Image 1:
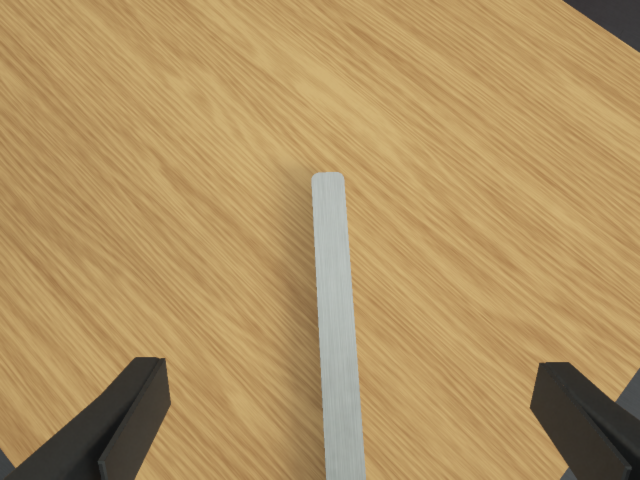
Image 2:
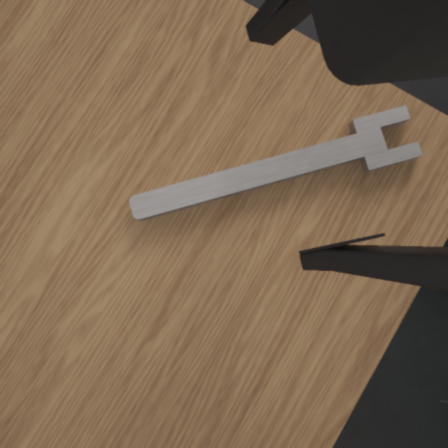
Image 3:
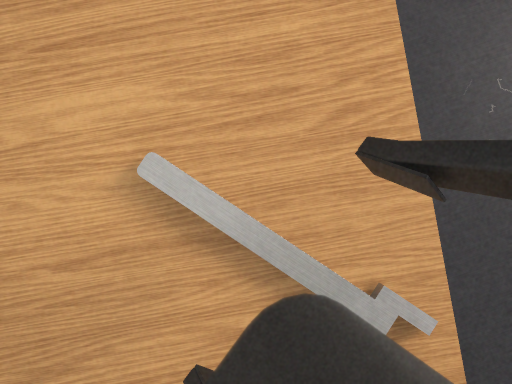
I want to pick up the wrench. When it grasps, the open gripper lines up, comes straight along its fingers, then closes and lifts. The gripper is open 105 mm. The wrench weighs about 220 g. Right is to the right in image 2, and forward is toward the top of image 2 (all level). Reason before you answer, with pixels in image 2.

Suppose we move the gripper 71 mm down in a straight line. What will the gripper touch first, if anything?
Path of the gripper's tip: [284, 143] to [269, 175]
Height above the table: 59 mm to -12 mm
After 56 mm, a finger hits the table at [303, 263].
Answer: The table
